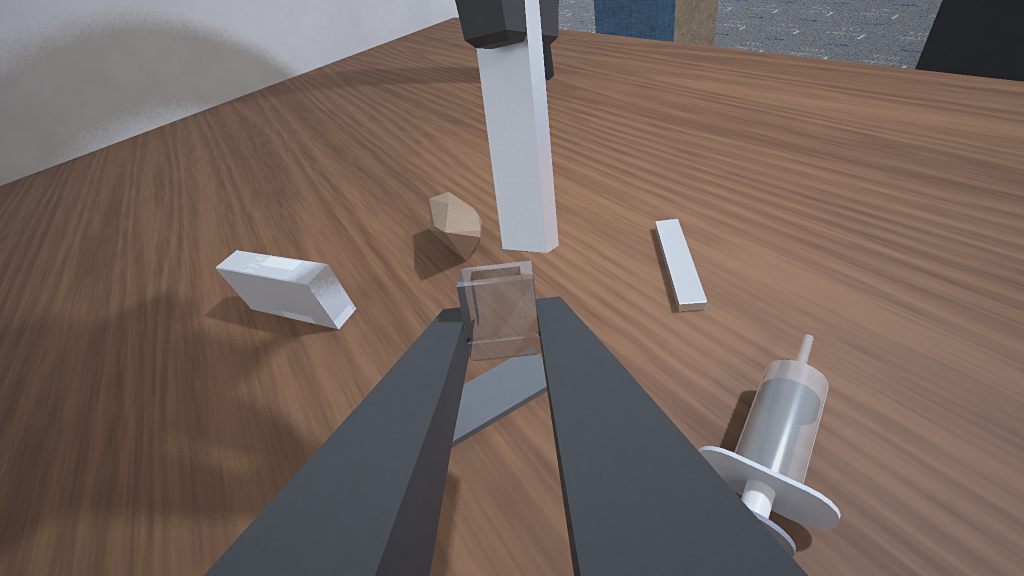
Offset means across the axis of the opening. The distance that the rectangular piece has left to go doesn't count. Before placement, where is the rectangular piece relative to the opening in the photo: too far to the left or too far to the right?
It's too far to the right.

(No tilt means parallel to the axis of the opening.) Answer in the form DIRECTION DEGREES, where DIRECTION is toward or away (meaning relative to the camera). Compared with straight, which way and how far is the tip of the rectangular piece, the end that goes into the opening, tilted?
toward 2

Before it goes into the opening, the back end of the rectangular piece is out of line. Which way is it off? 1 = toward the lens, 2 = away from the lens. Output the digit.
2

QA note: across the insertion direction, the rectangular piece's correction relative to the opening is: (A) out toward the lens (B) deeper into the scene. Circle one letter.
B

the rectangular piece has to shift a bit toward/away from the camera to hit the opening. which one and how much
away, 5.8 mm

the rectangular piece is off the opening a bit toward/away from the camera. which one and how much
toward, 5.8 mm
